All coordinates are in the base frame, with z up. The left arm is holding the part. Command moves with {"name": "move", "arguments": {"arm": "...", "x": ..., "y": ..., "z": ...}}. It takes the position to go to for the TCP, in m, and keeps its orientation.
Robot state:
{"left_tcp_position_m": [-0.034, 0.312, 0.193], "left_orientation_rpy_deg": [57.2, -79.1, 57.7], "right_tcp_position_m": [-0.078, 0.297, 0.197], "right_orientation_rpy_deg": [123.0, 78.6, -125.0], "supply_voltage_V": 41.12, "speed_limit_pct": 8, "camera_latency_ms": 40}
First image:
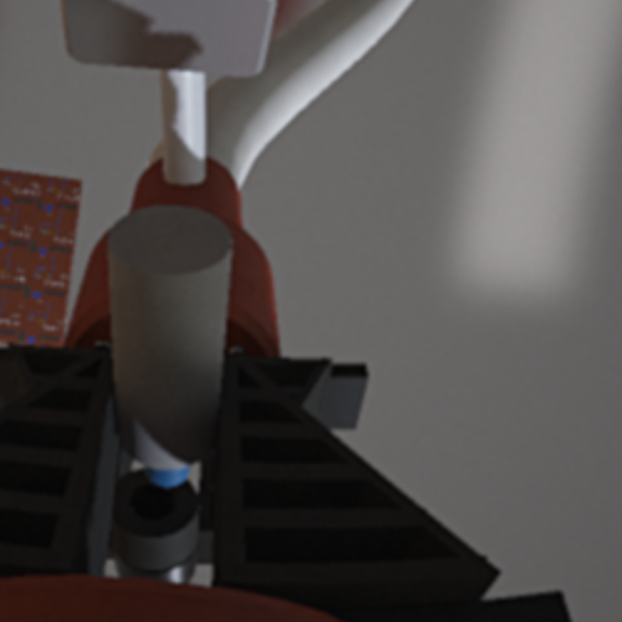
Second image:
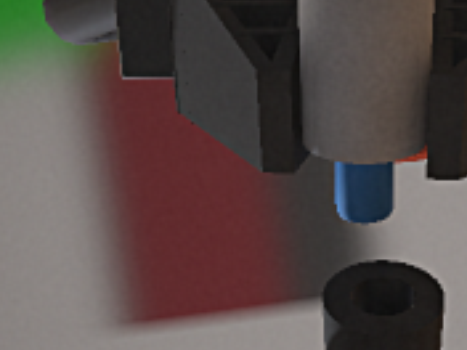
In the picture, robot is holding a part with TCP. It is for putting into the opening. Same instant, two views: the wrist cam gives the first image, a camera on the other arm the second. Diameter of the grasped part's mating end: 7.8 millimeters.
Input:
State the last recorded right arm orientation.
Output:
[123.0, 78.6, -125.0]

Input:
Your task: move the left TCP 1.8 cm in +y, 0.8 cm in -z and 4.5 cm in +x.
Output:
{"name": "move", "arguments": {"arm": "left", "x": 0.011, "y": 0.330, "z": 0.185}}
